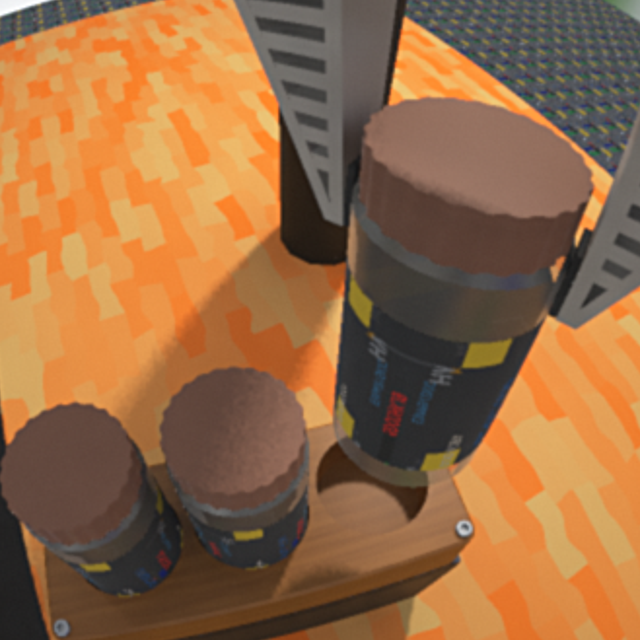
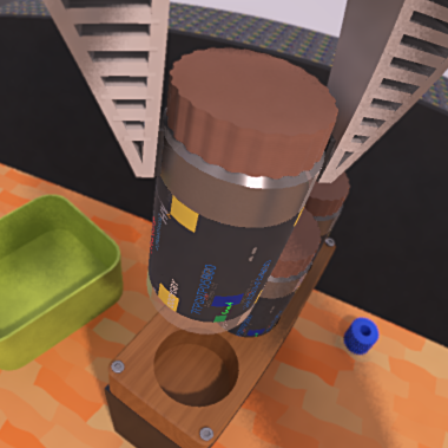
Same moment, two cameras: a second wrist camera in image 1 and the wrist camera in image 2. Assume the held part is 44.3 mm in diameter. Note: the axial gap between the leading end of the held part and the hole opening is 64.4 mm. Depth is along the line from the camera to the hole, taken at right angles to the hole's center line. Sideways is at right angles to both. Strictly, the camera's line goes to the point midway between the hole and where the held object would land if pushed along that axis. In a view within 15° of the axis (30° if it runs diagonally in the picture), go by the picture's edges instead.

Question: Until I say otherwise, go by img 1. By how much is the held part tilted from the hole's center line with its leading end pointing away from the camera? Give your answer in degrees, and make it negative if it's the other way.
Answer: -1

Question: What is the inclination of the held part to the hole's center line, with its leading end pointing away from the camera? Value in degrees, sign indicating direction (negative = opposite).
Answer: -1

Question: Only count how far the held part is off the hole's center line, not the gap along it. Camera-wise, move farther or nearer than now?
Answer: Farther

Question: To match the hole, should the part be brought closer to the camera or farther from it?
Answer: Farther

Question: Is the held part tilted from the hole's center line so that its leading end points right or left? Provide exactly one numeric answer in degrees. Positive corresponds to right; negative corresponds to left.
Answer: 0
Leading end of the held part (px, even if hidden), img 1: (407, 421)
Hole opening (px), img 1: (372, 480)
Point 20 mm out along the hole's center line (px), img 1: (379, 458)
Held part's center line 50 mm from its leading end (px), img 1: (443, 300)
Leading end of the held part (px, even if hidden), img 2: (201, 286)
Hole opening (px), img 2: (196, 365)
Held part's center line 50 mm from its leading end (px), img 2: (227, 196)
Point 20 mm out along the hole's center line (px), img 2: (203, 349)
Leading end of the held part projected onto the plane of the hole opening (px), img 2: (181, 352)
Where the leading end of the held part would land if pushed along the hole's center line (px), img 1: (379, 504)

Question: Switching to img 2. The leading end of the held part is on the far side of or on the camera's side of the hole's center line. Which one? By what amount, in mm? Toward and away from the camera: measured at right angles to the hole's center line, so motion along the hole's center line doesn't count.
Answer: Far side, 4.1 mm

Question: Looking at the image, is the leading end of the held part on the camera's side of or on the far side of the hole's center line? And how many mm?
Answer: Far side, 4.1 mm
